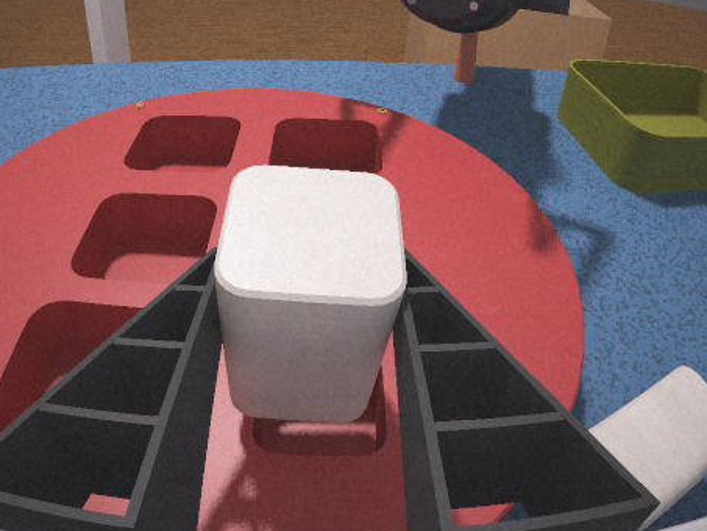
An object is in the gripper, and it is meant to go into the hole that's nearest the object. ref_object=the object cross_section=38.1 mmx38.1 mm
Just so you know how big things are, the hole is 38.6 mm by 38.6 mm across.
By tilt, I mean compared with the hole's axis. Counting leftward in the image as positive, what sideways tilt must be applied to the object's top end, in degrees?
3°
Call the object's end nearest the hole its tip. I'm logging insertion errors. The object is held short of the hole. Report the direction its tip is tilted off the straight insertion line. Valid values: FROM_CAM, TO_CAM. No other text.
FROM_CAM
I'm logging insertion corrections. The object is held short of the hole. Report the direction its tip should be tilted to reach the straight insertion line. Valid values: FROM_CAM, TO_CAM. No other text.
TO_CAM
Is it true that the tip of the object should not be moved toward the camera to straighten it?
No
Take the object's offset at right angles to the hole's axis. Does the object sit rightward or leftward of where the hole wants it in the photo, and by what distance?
Leftward, 5.9 mm
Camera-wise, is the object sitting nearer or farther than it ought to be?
farther
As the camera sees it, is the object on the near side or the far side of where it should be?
the far side
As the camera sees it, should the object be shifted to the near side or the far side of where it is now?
the near side
